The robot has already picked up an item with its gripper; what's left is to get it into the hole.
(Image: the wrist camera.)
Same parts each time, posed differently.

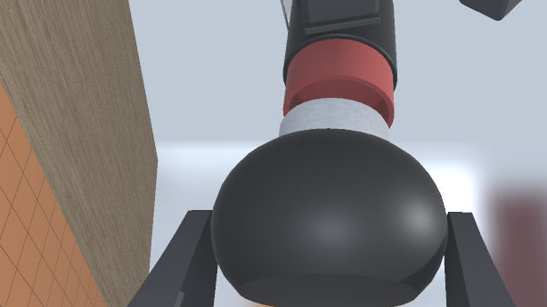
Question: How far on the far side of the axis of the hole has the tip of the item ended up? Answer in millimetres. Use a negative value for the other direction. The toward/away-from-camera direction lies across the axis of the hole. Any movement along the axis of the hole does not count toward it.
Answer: -6

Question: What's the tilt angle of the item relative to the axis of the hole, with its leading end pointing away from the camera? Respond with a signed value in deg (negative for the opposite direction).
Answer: -4

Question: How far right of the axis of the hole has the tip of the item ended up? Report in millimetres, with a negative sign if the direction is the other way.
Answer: -1

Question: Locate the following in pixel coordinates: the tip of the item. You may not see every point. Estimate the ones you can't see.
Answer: (335, 130)

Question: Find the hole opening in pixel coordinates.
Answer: (338, 115)

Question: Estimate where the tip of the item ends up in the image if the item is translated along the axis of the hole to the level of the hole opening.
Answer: (336, 101)

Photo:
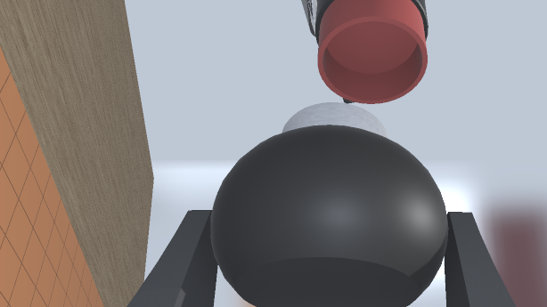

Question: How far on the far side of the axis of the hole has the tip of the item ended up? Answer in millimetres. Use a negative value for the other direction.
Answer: 6

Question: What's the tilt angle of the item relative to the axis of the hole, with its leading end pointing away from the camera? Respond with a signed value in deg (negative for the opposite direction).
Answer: 0

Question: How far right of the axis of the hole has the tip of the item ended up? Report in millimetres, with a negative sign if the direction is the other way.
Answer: -11

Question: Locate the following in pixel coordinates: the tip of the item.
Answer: (335, 138)

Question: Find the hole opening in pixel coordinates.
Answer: (372, 64)

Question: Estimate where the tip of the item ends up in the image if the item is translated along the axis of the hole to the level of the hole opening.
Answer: (337, 78)

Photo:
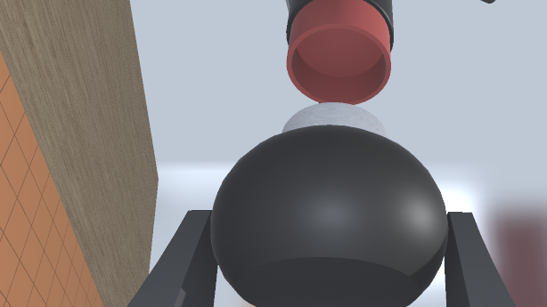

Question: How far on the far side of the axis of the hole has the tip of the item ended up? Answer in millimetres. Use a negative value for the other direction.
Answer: 0

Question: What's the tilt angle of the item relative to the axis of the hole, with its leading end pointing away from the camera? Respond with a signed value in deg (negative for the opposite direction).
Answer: 0

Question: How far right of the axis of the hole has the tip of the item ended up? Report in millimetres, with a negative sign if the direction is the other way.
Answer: 0

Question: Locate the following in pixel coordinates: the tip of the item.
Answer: (335, 138)

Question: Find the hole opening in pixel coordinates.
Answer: (338, 69)

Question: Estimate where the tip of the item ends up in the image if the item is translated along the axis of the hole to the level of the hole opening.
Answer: (338, 69)

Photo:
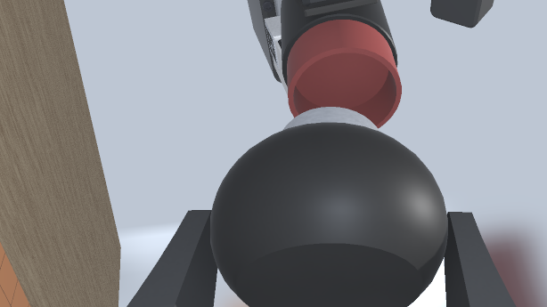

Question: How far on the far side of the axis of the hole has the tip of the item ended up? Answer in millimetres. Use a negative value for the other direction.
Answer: 7

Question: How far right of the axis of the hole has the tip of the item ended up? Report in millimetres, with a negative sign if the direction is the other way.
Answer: -6

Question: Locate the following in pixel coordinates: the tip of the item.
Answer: (331, 145)

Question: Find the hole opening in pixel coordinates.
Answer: (345, 98)

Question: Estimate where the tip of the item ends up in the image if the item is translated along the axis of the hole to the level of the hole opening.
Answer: (328, 118)

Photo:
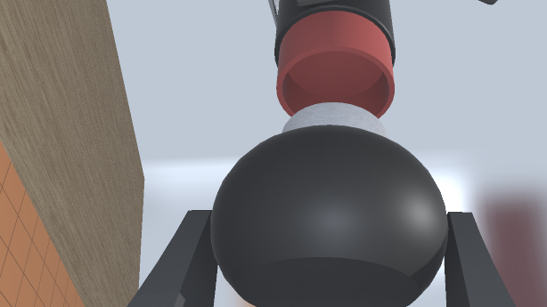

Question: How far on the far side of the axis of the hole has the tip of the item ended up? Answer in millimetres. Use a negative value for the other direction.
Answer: 7

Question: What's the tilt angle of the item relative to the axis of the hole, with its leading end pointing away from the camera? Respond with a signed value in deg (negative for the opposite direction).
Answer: 1

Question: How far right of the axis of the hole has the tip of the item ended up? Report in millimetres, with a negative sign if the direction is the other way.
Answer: 0

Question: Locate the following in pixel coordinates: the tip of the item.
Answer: (335, 138)

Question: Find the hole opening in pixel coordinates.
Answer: (336, 94)

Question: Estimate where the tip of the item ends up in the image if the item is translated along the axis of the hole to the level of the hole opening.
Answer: (335, 109)

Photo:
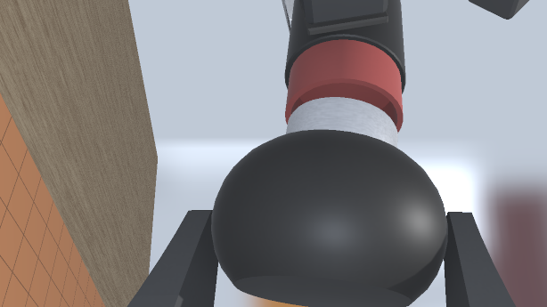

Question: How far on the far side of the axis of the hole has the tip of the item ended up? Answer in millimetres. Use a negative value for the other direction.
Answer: -2

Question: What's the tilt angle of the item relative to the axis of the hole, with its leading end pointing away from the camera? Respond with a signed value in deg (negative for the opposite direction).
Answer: -6

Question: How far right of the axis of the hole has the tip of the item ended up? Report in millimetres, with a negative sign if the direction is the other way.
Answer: 0

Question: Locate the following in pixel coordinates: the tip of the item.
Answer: (343, 128)

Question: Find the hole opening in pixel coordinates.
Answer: (344, 121)

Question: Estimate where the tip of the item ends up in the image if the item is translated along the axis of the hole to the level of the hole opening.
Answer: (343, 115)

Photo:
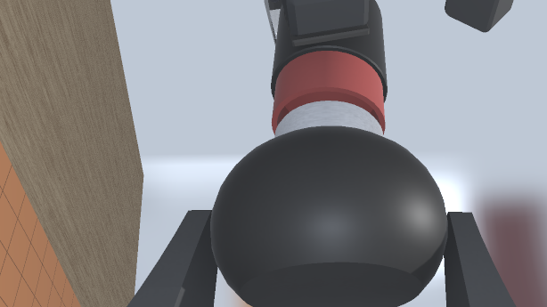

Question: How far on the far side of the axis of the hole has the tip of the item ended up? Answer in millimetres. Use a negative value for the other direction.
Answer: -4

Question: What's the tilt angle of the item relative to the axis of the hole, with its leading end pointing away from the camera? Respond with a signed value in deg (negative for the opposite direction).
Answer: -1

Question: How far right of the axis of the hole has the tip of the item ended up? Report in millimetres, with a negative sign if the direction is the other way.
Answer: 0

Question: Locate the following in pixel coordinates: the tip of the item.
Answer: (329, 135)

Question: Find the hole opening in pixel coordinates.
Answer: (328, 128)

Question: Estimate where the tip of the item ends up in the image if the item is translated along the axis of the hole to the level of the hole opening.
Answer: (329, 119)
